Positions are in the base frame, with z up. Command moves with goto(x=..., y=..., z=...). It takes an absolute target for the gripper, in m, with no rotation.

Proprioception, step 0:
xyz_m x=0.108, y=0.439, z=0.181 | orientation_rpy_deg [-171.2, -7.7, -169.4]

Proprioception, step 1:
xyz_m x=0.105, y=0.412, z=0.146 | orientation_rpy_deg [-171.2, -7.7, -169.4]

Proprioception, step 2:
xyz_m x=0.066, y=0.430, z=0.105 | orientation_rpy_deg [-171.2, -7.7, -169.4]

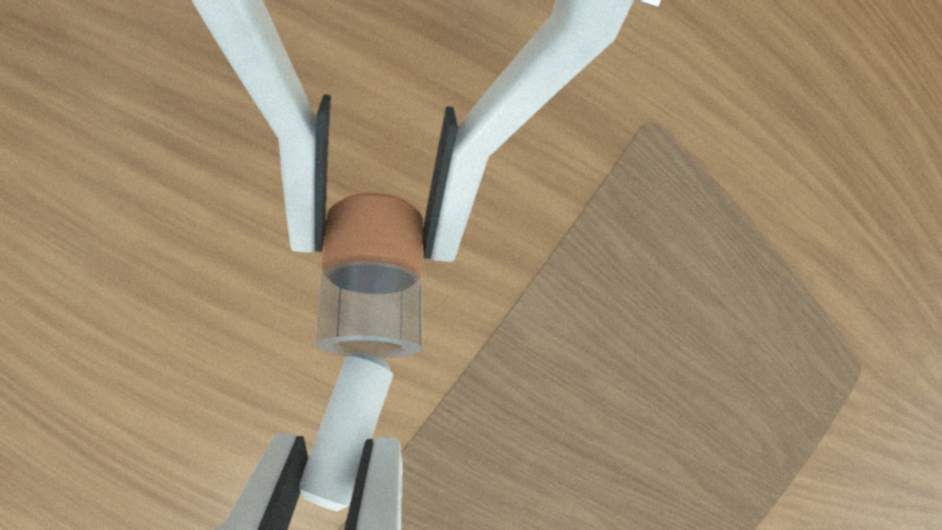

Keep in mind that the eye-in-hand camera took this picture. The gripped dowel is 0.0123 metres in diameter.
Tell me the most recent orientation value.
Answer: [-171.2, -7.7, -169.4]

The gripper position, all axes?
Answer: x=0.066, y=0.430, z=0.105
